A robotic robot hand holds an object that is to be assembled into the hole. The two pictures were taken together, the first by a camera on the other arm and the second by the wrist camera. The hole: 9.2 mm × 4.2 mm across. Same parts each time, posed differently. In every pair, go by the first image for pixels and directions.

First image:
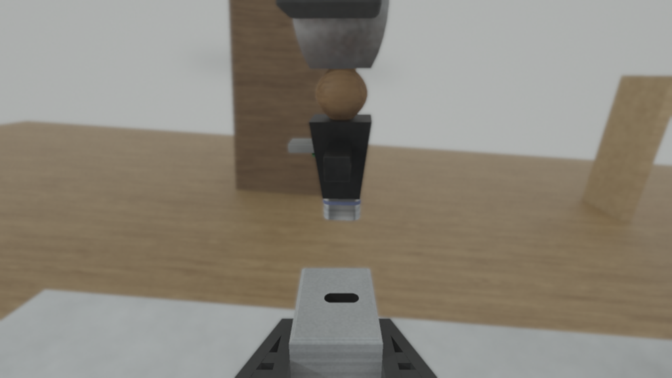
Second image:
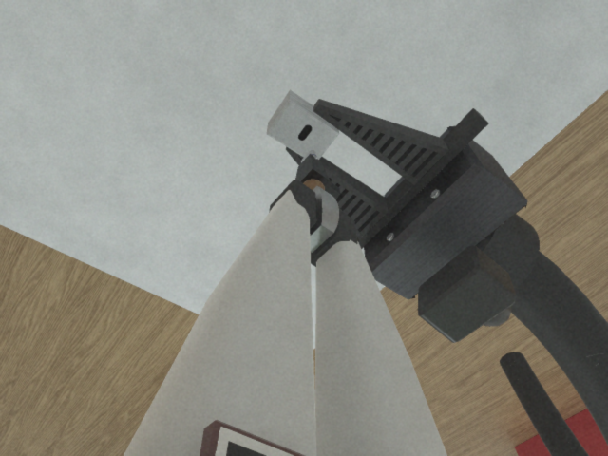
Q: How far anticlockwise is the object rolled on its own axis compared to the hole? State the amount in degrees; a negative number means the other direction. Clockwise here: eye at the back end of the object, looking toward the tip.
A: -4.3
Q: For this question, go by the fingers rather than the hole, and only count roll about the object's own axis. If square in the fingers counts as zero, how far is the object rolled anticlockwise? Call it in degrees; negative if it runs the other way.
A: 0.0
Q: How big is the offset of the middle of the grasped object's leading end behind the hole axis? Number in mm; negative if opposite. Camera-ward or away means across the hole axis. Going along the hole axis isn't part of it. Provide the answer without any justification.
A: -1.7
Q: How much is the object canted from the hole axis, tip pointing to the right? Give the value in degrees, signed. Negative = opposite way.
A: 0.6
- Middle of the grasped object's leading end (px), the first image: (342, 216)
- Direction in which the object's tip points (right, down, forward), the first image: [0.01, 0.93, 0.37]

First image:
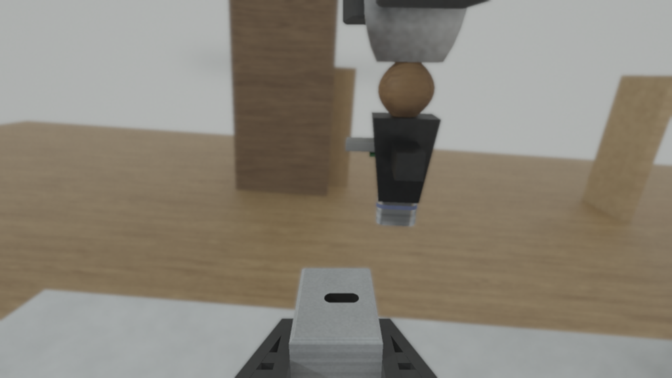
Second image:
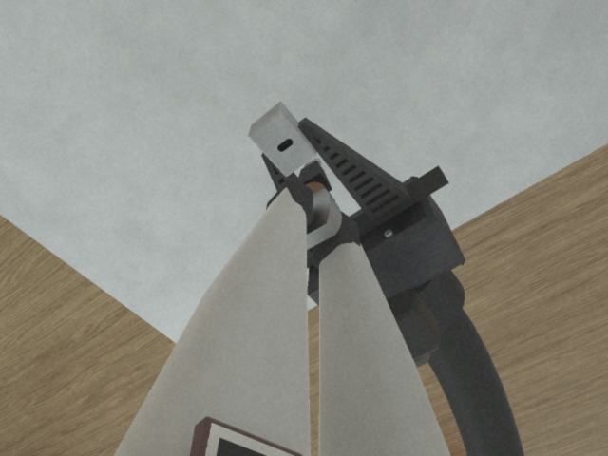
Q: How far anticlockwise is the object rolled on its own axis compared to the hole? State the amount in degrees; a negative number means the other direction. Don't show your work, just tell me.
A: -4.8
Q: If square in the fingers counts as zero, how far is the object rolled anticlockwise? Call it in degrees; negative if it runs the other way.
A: -17.2
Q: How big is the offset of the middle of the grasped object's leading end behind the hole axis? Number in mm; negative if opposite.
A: -5.7
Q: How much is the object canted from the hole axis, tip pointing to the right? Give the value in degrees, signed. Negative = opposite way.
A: -0.9
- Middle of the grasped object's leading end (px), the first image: (395, 222)
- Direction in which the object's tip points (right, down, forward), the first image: [-0.02, 0.94, 0.33]

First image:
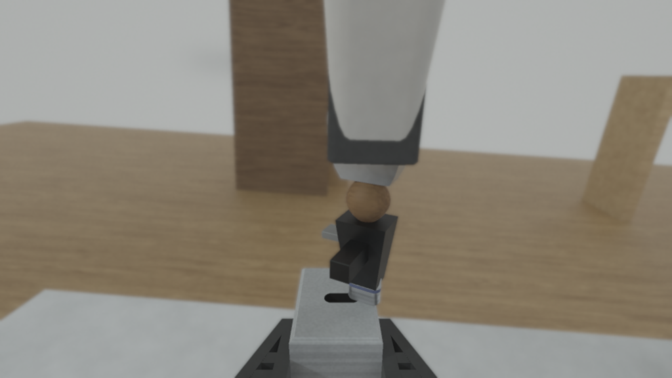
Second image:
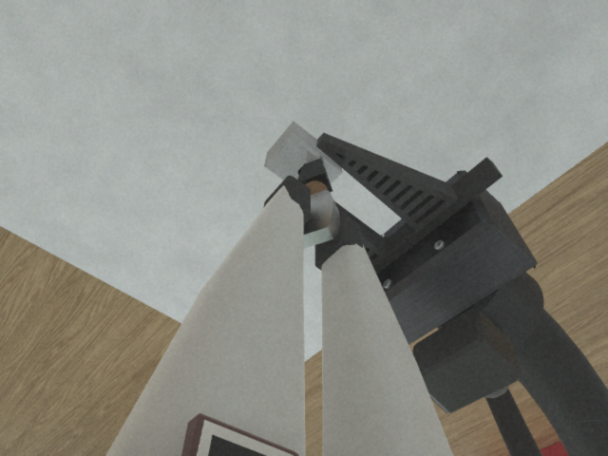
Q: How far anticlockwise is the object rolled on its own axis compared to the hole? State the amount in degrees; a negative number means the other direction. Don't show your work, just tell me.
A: -27.7
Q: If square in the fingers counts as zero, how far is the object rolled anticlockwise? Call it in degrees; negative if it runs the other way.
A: -27.7
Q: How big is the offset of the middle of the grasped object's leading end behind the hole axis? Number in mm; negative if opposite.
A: -0.1
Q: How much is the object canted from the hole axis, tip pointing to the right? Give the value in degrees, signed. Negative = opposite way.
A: -0.4
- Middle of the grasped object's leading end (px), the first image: (363, 298)
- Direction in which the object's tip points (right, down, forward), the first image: [-0.01, 0.94, 0.34]

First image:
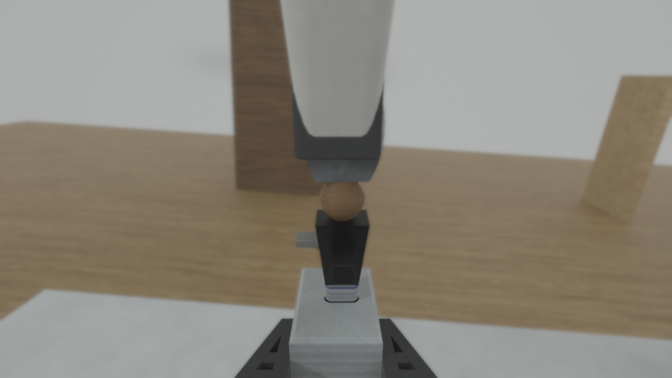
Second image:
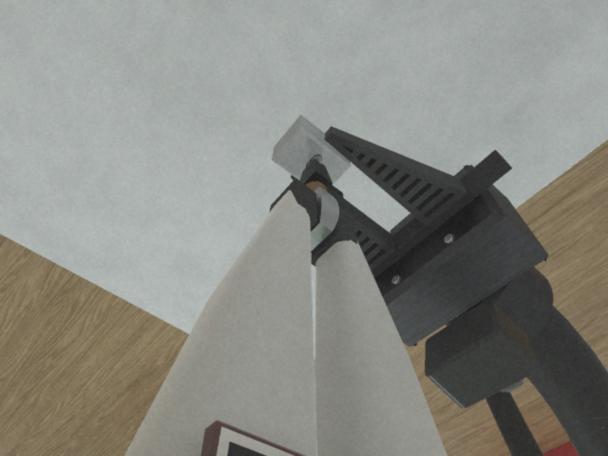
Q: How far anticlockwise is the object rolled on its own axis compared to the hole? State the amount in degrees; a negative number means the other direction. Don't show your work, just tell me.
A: 0.0
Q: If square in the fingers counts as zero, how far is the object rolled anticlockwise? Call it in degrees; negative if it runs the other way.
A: 0.0
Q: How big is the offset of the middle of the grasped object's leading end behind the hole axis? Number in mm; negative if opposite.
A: 0.0
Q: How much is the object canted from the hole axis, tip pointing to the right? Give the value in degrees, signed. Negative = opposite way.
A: 0.0
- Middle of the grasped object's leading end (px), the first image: (341, 297)
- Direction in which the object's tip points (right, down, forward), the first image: [0.00, 0.94, 0.33]

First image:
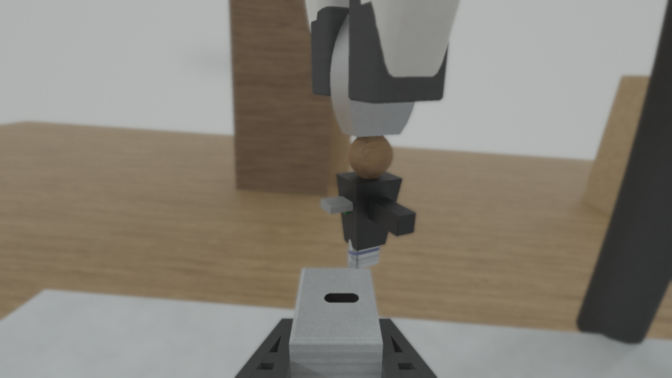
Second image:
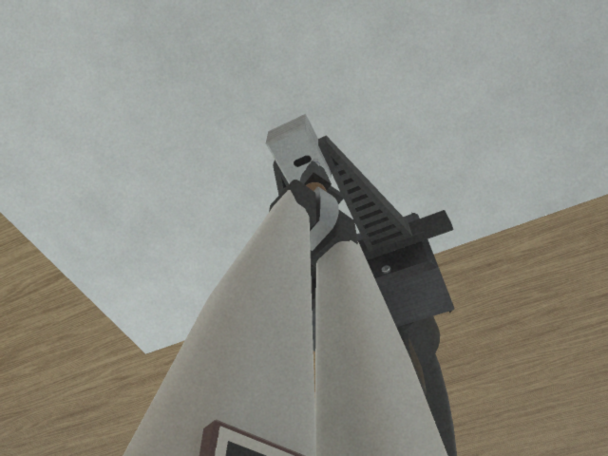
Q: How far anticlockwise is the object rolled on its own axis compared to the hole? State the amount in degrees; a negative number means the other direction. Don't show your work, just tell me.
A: 28.1
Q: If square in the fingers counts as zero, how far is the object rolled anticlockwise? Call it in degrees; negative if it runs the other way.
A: 3.2
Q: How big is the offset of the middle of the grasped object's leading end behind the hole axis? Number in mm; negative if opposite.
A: 0.7
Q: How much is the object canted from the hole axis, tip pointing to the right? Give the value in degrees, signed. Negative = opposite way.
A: -1.8
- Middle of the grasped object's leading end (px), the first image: (363, 263)
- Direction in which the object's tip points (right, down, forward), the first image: [-0.03, 0.95, 0.31]
